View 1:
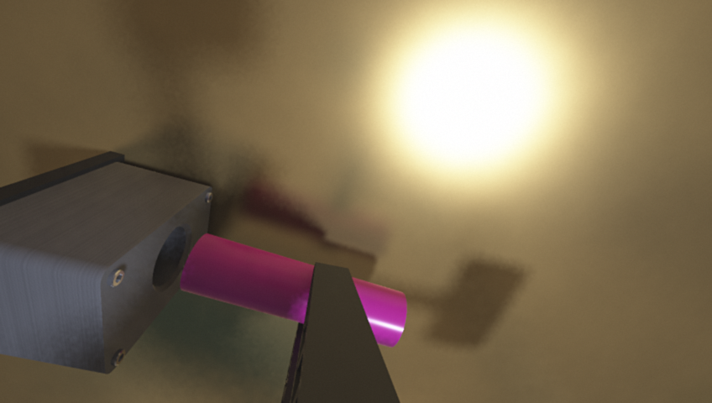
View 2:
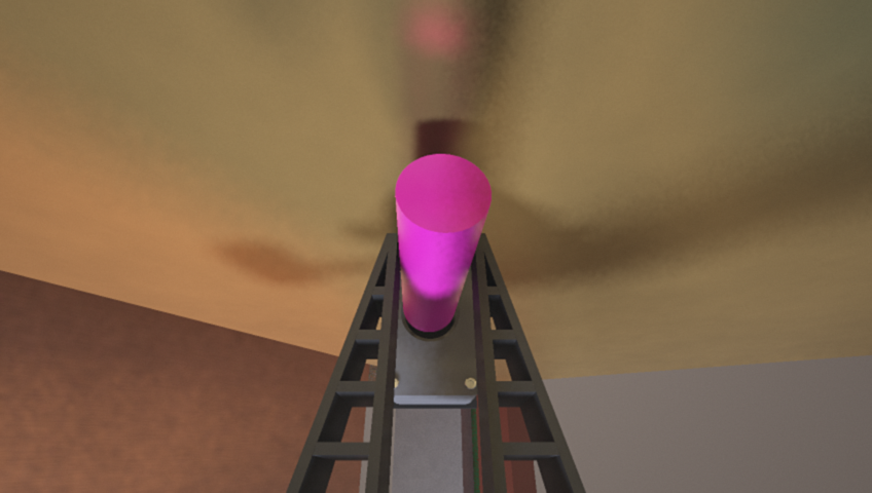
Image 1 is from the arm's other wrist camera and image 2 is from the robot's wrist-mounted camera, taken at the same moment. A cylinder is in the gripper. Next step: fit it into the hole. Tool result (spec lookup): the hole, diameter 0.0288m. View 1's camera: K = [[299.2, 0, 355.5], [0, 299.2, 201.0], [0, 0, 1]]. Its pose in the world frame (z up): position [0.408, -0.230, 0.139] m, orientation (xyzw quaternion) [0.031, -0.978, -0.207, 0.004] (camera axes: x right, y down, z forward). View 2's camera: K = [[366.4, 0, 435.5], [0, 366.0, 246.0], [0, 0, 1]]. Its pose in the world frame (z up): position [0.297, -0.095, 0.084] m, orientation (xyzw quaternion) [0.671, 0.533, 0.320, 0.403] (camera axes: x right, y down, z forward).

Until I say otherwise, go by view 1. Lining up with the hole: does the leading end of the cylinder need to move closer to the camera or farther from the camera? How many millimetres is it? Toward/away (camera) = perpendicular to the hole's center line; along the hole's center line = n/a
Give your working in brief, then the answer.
View 1: leading end at [196, 261], hole at [174, 257]
View 2: leading end at [429, 306], hole at [430, 312]
Let g be the gap along the axis, d the offset away from view 1's camera, and s the offset downward in view 1
s ≈ -0.4 mm
In view 1 it looks 9.5 mm out along the axis: 0.93 g + 0.36 d = 9.5
In view 2 it looks -0.5 mm across the axis (right is positive): 0.69 d + 0.72 s = -0.5
Solving: g = 10.3 mm, d = -0.3 mm
=> 0.3 mm farther
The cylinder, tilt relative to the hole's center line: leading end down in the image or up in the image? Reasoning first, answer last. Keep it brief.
Leading end at [196, 261]
50 mm back along its center line: [297, 290]
If it were straight, that would be at [299, 285]
The difference has a component of 4.9 px down in the image
At about 2.12 px/mm, that's 4.9 / 2.12 = 2.3 mm
Its rear end leans asin(2.3 / 50) = 3° that way, so its leading end points up in the image
=> up
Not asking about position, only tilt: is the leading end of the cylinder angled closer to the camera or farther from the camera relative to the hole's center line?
closer
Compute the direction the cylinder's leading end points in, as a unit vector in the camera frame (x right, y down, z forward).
[-0.94, -0.32, -0.13]
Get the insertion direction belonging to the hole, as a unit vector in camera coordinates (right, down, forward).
[-0.96, -0.26, -0.11]
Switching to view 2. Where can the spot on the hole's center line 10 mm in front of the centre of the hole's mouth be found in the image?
[430, 306]
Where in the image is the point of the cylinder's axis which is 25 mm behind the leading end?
[431, 289]
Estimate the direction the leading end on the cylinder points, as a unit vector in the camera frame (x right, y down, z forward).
[-0.06, 0.47, 0.88]
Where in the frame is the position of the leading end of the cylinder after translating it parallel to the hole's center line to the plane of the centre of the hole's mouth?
[429, 312]
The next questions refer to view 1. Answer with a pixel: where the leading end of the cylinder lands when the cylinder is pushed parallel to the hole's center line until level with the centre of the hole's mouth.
[174, 256]
